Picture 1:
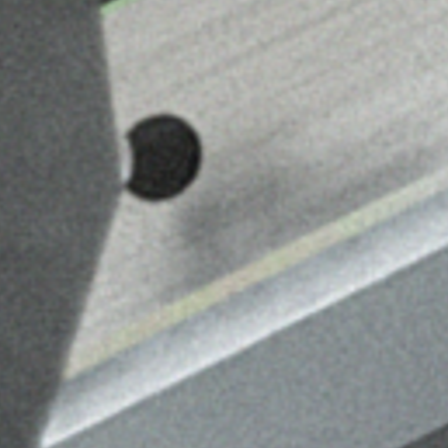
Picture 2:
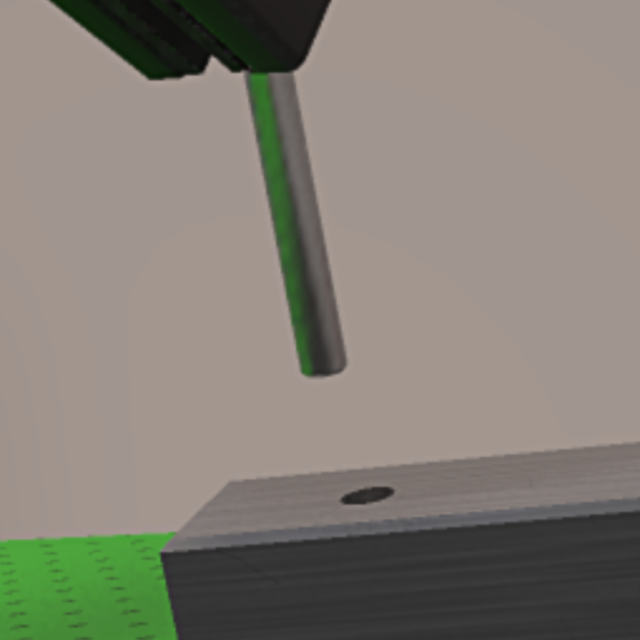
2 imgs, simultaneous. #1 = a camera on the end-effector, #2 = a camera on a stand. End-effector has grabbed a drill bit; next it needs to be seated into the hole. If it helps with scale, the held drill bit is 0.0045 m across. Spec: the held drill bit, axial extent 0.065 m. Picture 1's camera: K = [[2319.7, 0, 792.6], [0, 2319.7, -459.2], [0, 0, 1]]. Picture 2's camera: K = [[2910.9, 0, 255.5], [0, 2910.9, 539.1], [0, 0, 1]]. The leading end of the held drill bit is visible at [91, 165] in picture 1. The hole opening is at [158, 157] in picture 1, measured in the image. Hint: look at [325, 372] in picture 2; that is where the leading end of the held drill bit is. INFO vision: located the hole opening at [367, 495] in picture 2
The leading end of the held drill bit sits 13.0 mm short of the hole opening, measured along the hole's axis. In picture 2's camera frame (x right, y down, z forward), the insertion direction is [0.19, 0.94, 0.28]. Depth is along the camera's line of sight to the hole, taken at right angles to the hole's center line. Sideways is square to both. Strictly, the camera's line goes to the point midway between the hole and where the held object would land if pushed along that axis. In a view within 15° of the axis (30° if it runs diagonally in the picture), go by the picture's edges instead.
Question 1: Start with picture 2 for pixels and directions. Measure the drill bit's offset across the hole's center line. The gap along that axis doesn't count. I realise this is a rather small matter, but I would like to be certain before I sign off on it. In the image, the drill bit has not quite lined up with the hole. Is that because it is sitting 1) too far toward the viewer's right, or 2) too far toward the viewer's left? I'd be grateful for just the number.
2
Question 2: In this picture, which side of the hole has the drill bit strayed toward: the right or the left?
It has strayed toward the left.
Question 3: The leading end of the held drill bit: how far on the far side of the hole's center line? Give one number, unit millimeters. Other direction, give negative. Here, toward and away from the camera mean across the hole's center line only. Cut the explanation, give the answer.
-1.5
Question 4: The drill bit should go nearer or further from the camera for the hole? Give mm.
Further, 1.5 mm.
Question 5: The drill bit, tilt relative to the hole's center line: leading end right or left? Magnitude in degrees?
0°
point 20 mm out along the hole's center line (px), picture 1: [63, 101]
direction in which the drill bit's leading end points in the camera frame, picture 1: [0.00, 0.39, 0.92]
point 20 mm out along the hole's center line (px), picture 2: [329, 293]
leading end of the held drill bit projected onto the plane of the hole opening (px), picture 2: [350, 503]
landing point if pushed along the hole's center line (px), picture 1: [151, 196]
